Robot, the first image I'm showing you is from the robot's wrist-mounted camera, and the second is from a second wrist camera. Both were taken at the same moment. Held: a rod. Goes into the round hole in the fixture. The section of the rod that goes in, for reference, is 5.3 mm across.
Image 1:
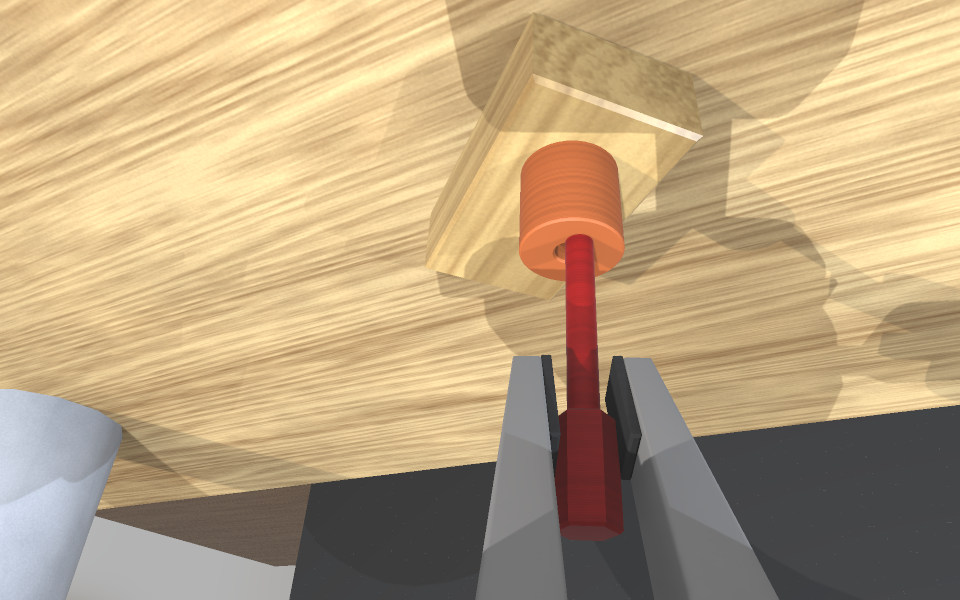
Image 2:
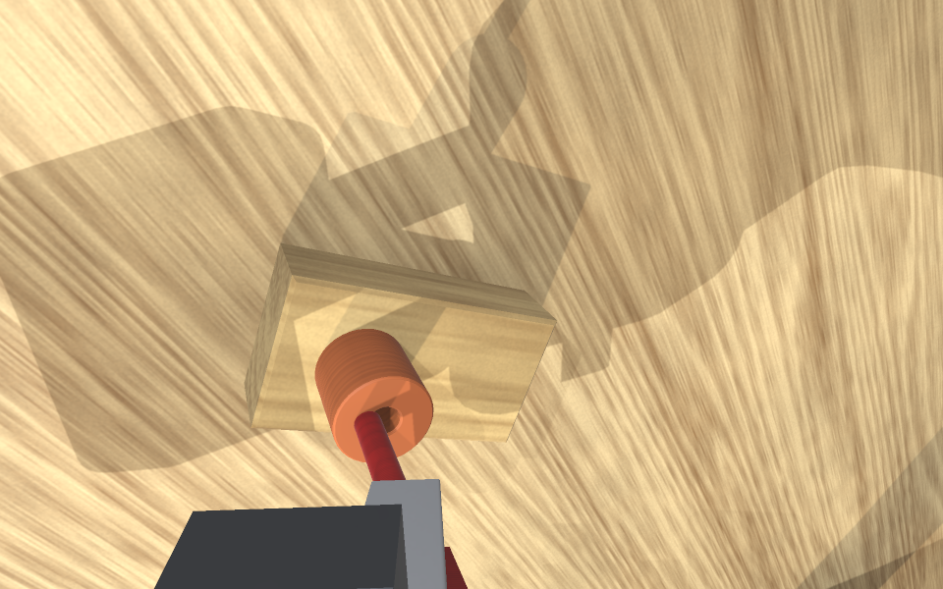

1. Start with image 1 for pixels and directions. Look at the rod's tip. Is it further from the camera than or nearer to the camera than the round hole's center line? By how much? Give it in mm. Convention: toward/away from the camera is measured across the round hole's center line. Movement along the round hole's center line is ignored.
nearer, 3 mm
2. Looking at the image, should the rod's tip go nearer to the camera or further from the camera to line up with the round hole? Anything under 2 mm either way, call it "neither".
further
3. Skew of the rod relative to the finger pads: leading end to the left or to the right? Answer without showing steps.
right
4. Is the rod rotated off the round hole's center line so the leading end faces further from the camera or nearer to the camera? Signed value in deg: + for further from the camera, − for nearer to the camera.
1.1
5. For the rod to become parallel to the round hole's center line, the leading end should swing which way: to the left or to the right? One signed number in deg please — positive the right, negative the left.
-0.6
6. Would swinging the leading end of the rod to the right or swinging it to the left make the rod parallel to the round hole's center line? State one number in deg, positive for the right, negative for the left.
-0.6
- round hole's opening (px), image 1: (571, 252)
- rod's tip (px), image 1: (579, 243)
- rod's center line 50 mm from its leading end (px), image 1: (586, 513)
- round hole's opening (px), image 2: (385, 422)
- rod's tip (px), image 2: (367, 422)
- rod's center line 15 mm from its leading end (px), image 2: (387, 474)
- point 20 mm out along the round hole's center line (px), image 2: (416, 491)
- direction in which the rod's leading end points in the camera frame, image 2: [-0.36, -0.43, 0.83]
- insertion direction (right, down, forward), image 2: [-0.38, -0.42, 0.83]
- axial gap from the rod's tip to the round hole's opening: 0 mm
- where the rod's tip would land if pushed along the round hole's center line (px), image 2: (367, 422)
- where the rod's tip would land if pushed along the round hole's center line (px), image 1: (579, 242)
